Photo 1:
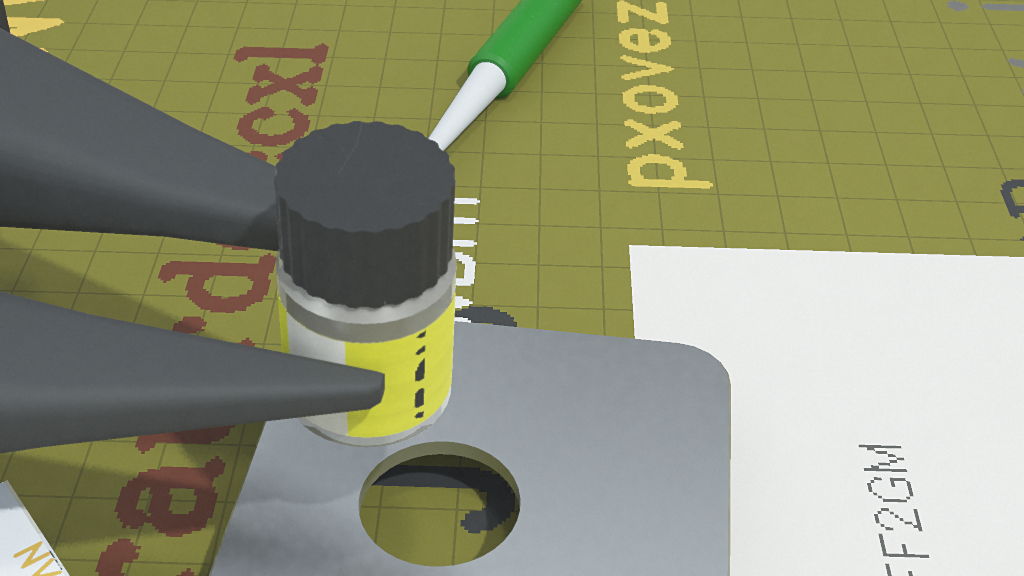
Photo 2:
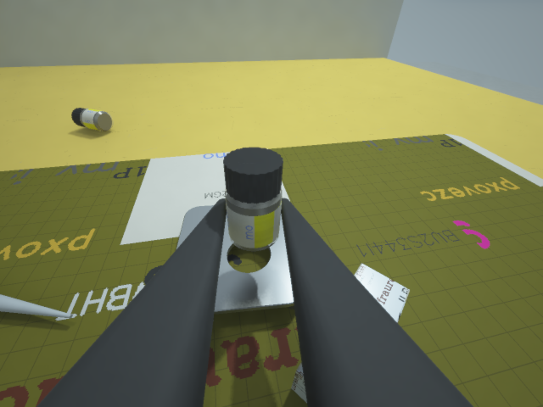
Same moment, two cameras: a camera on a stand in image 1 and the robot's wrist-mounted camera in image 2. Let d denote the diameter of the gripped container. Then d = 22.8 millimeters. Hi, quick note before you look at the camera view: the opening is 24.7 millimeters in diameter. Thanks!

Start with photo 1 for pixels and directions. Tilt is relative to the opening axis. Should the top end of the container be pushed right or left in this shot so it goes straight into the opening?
Left.
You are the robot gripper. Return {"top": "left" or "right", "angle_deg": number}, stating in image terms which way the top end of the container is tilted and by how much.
{"top": "right", "angle_deg": 2}
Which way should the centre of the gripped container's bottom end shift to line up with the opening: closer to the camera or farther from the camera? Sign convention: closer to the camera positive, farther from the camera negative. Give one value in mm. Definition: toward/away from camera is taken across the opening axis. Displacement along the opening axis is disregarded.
-1.1
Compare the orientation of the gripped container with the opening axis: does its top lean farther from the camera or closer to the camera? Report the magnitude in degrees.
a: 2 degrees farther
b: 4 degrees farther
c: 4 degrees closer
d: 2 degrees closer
d
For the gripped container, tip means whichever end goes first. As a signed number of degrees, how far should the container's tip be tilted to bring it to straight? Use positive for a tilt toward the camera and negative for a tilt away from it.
+2°
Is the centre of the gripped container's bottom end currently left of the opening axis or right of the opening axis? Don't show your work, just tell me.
left
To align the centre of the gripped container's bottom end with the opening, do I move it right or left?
right
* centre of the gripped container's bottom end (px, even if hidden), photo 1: (368, 394)
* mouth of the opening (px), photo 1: (439, 501)
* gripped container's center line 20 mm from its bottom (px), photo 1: (367, 288)
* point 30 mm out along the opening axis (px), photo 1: (435, 359)
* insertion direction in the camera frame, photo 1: [-0.02, 0.76, 0.65]
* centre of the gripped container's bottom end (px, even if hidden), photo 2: (254, 235)
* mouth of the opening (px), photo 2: (249, 253)
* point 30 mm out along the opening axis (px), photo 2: (246, 214)
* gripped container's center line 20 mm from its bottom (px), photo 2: (253, 200)
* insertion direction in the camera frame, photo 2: [-0.02, 0.76, 0.65]
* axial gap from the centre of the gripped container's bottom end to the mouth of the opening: 25.1 mm
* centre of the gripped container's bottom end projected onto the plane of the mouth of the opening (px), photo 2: (255, 266)
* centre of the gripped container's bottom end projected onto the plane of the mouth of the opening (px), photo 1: (377, 510)
